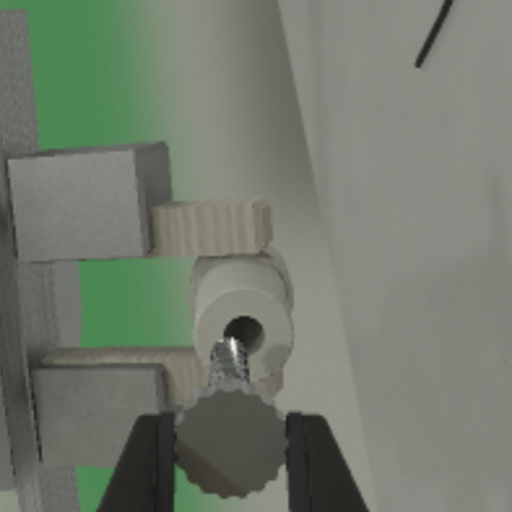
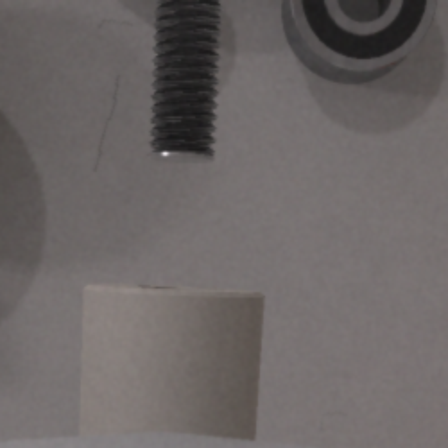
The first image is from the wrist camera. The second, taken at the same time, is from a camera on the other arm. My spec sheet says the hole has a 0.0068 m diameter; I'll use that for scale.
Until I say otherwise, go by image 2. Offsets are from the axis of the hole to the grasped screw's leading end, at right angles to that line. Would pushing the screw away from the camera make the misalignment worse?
No
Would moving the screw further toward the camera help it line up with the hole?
No
